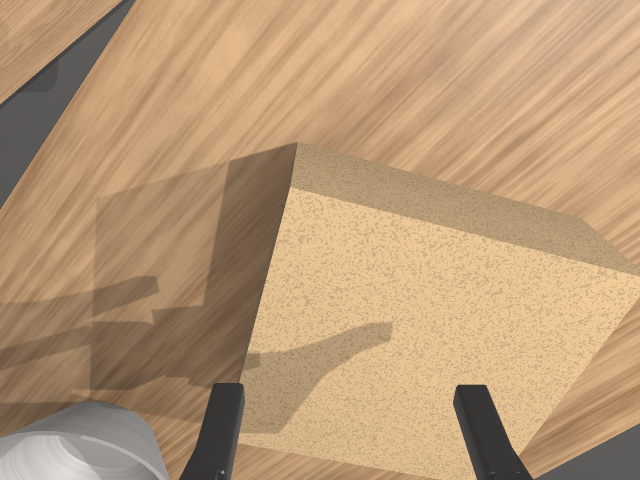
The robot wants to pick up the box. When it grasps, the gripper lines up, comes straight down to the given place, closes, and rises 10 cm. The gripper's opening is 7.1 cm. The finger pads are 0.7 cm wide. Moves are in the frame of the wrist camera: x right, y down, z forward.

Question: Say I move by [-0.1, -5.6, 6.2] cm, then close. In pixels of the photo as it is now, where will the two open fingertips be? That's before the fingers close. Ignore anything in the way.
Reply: [263, 230] and [412, 231]

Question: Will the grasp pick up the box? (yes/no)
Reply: no

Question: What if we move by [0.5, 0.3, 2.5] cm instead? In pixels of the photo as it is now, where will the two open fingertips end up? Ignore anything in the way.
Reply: [267, 380] and [447, 381]

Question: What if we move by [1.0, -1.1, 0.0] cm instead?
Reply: [275, 361] and [484, 362]

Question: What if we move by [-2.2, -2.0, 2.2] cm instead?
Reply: [197, 321] and [380, 322]

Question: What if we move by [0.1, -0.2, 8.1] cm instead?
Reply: [272, 336] and [409, 337]
